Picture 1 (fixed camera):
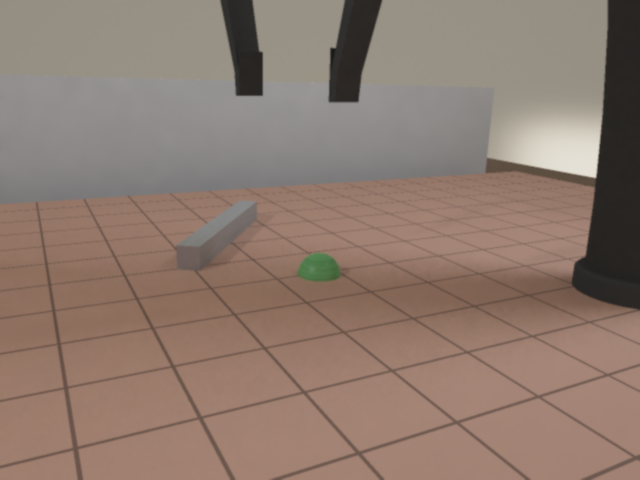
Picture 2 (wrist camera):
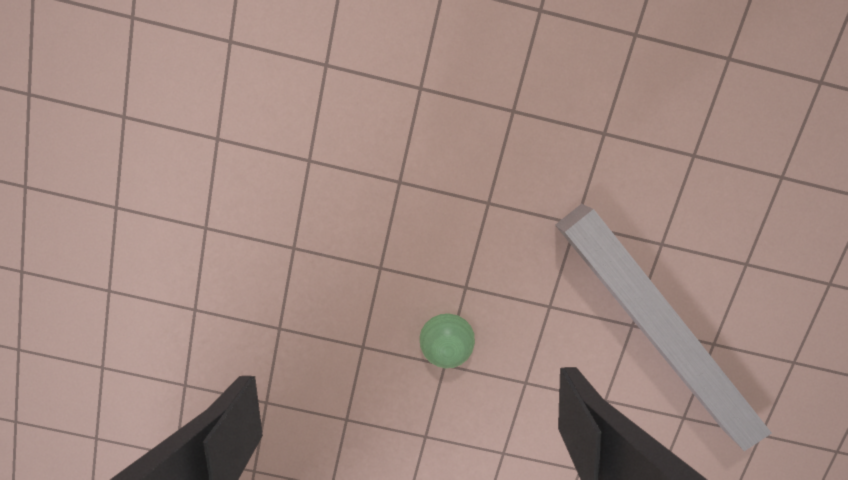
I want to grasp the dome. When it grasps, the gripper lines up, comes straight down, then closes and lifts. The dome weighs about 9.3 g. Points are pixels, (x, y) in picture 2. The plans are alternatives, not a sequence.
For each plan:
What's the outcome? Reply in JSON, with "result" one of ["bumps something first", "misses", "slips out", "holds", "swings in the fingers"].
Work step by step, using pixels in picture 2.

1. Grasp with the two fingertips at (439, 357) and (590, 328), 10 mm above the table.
Way in: a finger hits the dome at (437, 353).
Answer: {"result": "bumps something first"}

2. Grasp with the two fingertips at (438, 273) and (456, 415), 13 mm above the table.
Way in: clear.
The fingers overlap it by 6 mm from their tips.
They meet a corner or a slope.
That's too steep for friction to hold.
Answer: {"result": "slips out"}
